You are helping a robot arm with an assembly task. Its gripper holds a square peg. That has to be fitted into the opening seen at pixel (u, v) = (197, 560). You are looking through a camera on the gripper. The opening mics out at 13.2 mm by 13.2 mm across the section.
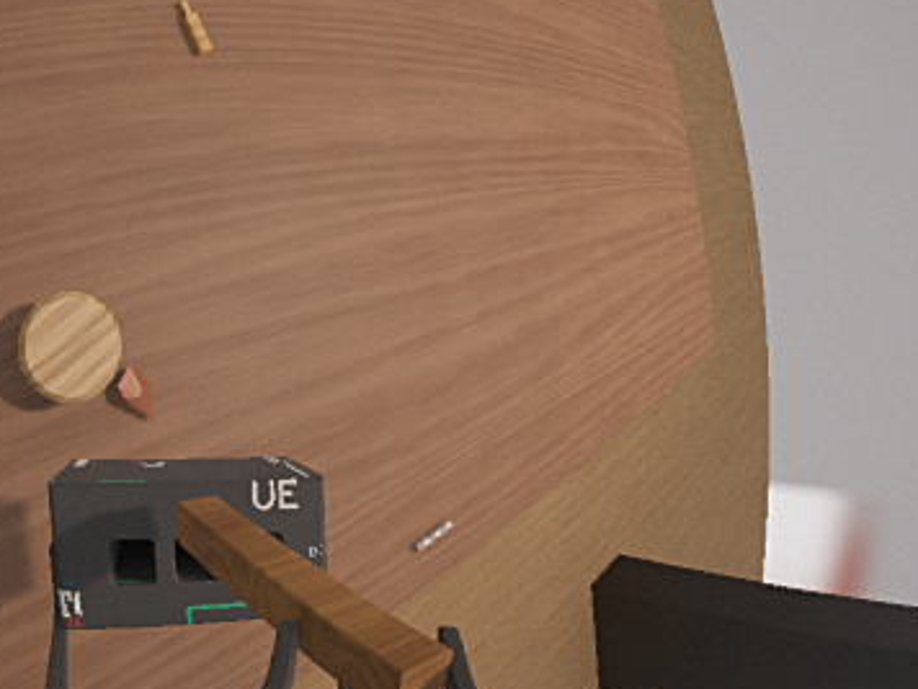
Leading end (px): [198, 519]
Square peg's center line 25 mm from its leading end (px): [244, 558]
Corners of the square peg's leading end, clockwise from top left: [176, 502], [217, 495], [218, 536], [178, 544]
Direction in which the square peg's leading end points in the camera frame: [-0.72, -0.19, 0.66]
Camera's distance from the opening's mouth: 17.4 cm

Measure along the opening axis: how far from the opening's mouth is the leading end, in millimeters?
Hard to tell at this size: probably 9 to 28 mm. A closer look would settle it.
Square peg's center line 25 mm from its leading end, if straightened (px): [206, 544]
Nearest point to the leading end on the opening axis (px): [201, 574]
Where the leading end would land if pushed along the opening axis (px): [194, 509]

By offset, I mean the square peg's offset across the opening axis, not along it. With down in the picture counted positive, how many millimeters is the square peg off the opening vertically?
-14.8 mm

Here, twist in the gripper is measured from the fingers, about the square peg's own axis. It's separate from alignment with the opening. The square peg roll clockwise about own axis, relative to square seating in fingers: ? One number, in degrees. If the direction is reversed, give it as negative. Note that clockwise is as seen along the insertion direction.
0

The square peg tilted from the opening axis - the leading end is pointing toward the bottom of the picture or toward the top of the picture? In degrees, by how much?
Up, 10 degrees

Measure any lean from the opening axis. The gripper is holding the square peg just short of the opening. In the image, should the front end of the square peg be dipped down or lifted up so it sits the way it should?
down

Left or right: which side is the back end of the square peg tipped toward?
Right
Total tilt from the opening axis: 23 degrees
